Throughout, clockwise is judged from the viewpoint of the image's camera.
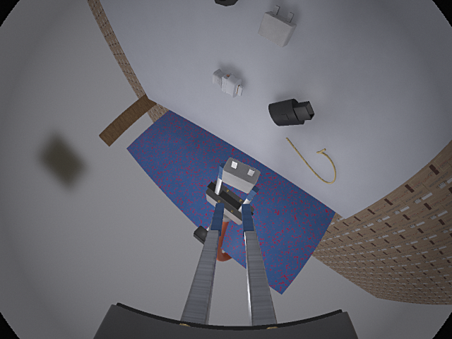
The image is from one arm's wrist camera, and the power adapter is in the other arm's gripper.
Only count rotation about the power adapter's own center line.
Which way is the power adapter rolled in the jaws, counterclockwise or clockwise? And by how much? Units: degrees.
12° counterclockwise
